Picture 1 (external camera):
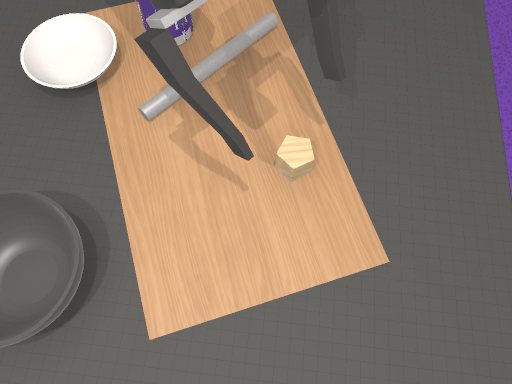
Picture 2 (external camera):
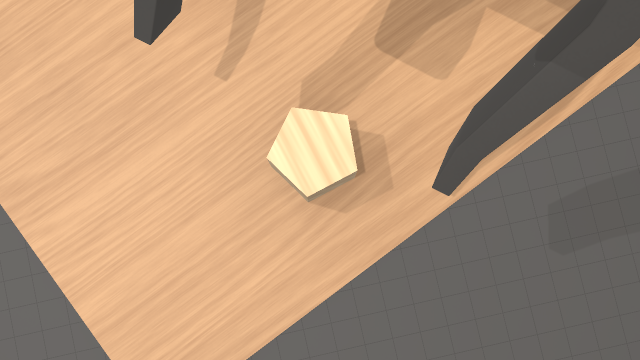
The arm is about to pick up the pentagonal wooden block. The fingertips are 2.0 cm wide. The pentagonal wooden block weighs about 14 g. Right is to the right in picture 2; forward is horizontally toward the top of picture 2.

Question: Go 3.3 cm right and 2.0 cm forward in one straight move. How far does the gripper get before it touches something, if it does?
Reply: All the way
